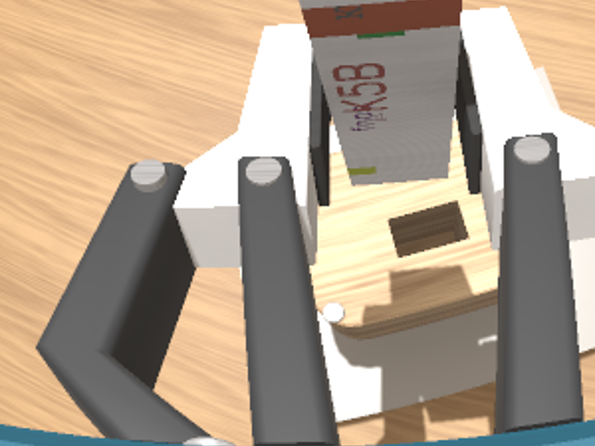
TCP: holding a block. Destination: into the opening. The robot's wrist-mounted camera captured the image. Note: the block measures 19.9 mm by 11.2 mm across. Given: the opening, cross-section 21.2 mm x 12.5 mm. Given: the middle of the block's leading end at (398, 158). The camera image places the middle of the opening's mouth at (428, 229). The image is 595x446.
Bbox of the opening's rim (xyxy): [387, 199, 469, 258]
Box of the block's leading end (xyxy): [354, 134, 443, 183]
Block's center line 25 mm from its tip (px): (394, 116)
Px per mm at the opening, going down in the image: 3.2
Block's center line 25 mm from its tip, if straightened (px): (394, 116)
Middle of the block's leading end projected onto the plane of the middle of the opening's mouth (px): (405, 232)
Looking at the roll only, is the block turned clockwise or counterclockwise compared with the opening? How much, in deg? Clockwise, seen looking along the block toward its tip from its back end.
10.9 deg clockwise
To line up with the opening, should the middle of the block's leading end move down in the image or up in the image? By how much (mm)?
1 mm up
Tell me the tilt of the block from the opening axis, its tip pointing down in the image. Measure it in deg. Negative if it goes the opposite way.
0.0
